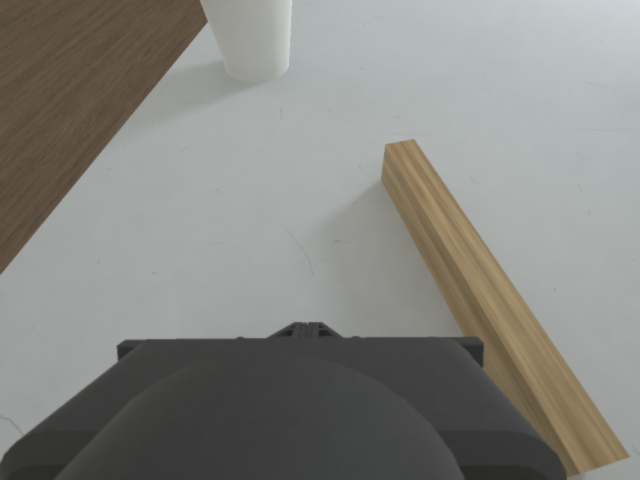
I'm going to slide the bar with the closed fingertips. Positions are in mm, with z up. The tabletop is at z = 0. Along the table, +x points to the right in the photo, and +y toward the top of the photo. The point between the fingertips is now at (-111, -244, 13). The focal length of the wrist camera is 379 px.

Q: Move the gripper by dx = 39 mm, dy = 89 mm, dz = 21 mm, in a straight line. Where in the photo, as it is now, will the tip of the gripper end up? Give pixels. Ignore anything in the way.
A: (383, 150)

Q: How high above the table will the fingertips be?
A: 34 mm

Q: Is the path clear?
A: Yes.

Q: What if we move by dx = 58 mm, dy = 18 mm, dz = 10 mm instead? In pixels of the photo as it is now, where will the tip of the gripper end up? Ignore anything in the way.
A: (443, 274)

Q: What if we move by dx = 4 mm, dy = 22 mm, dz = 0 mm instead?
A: (317, 282)

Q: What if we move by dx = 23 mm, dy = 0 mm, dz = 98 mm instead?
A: (387, 124)

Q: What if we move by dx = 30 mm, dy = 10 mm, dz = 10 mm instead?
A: (380, 293)

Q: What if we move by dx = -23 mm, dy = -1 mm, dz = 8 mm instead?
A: (251, 320)
